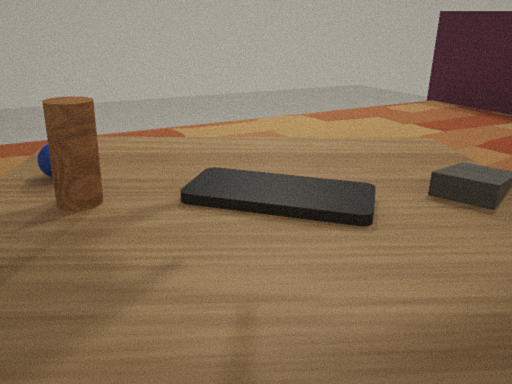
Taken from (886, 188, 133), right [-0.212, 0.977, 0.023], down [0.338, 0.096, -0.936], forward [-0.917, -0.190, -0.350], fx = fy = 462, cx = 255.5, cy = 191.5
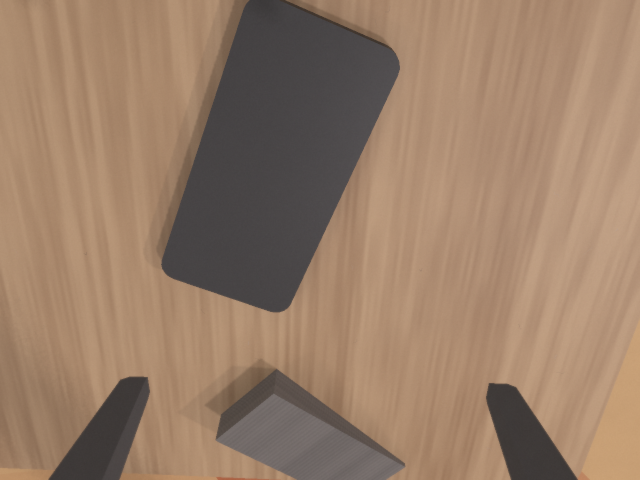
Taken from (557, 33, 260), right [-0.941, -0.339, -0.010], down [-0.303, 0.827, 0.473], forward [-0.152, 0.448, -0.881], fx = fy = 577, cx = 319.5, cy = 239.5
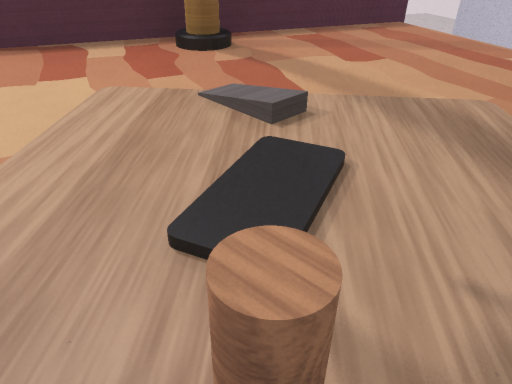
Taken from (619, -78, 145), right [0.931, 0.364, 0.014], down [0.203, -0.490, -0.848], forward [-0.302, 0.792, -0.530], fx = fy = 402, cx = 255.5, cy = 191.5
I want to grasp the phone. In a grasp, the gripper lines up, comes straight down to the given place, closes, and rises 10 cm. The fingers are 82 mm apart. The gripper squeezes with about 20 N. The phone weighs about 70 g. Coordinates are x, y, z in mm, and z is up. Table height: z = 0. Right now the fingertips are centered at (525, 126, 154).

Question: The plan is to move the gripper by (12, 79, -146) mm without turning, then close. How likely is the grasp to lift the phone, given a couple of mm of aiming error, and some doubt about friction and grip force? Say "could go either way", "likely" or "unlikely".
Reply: unlikely

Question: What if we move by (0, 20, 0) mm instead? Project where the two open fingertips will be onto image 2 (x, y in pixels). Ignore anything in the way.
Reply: (134, 438) and (452, 444)

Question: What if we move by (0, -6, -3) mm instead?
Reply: (158, 355) and (496, 361)

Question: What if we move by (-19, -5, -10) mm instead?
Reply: (235, 362) and (551, 368)

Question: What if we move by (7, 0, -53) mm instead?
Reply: (172, 265) and (428, 269)

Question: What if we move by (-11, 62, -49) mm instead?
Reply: (180, 421) and (403, 425)

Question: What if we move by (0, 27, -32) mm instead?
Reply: (158, 375) and (422, 380)
